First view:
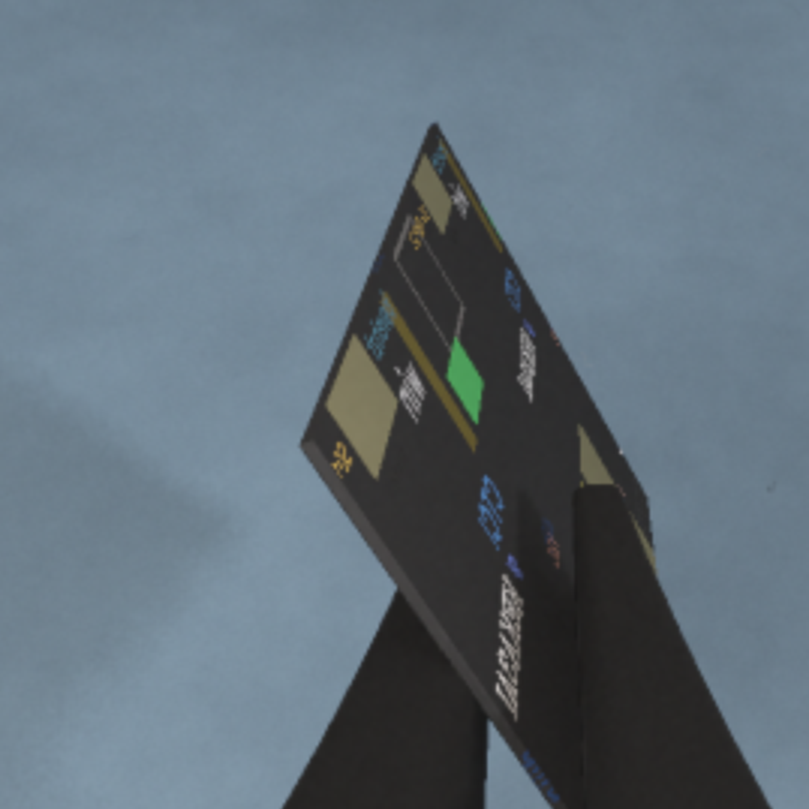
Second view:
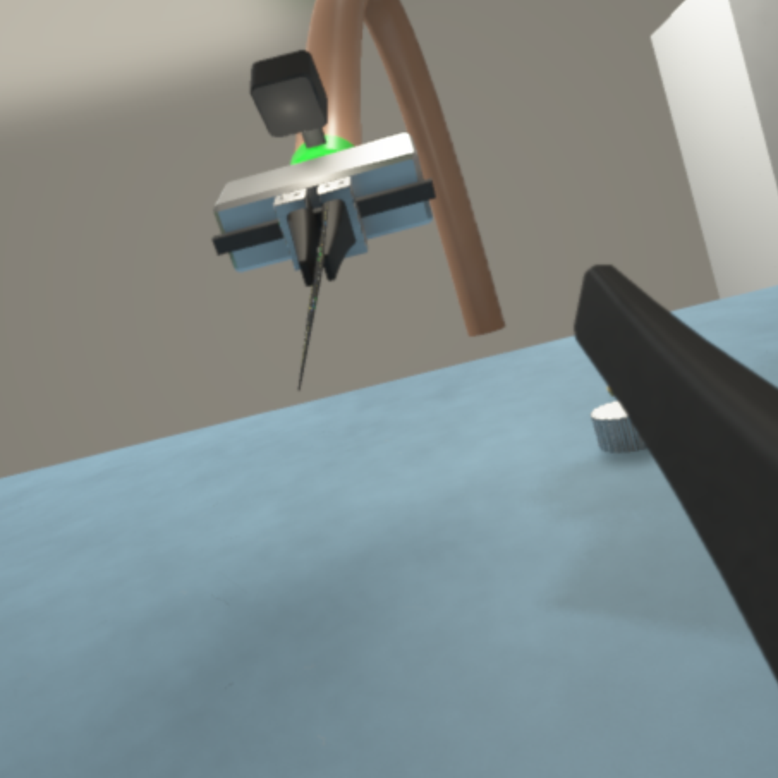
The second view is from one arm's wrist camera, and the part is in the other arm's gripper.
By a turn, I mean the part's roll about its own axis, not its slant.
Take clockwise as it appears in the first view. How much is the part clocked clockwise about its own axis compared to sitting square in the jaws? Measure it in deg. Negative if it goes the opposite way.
-26
